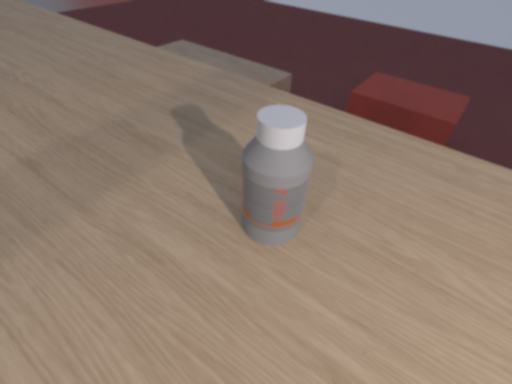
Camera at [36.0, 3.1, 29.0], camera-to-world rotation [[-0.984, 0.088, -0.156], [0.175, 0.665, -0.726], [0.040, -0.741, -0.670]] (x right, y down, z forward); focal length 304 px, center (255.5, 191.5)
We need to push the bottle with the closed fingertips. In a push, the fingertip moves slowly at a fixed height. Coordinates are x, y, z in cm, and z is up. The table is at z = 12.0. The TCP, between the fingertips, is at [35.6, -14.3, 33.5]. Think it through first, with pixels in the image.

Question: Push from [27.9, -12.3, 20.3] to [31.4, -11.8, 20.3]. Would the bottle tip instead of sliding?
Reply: Center of mass: [274, 183]
Path: [338, 117] to [282, 124]
The push is 8.3 cm up, and the edge of the base is 2.2 cm past the center of mass.
Tipping takes table friction over about 0.3, and most tables have more.
Answer: Yes
